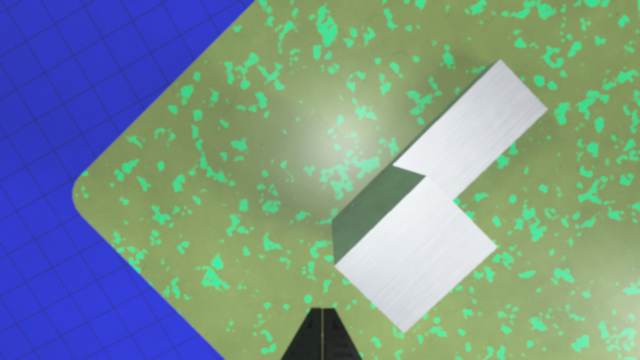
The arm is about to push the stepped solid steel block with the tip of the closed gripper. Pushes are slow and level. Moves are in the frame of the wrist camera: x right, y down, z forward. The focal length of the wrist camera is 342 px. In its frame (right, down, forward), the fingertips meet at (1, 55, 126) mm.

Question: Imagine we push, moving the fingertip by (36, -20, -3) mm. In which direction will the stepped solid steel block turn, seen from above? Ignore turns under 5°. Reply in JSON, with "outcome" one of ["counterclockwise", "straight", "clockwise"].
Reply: {"outcome": "counterclockwise"}

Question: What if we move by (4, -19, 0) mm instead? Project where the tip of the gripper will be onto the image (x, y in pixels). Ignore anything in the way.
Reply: (333, 278)

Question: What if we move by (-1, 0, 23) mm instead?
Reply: (319, 306)

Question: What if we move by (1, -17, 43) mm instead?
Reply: (323, 257)
